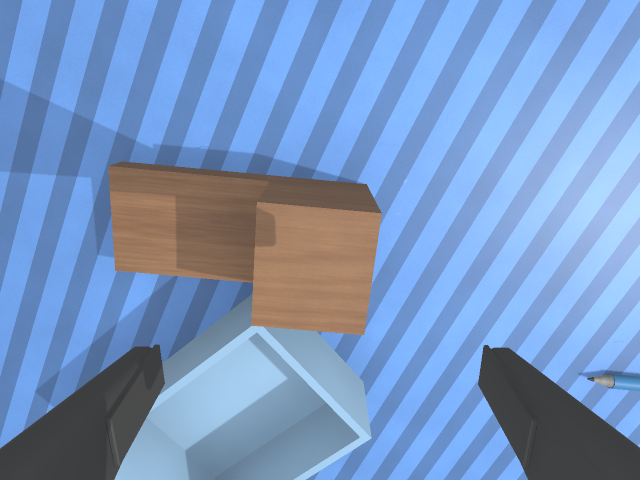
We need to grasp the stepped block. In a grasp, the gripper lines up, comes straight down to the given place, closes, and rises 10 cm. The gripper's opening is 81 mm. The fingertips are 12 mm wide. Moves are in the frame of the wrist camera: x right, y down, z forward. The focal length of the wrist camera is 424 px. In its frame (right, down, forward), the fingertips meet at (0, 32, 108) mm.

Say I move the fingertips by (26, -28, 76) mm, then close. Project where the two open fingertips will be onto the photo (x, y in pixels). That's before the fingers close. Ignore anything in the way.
(287, 247) and (474, 248)

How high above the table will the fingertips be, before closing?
37 mm

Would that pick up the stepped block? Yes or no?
No
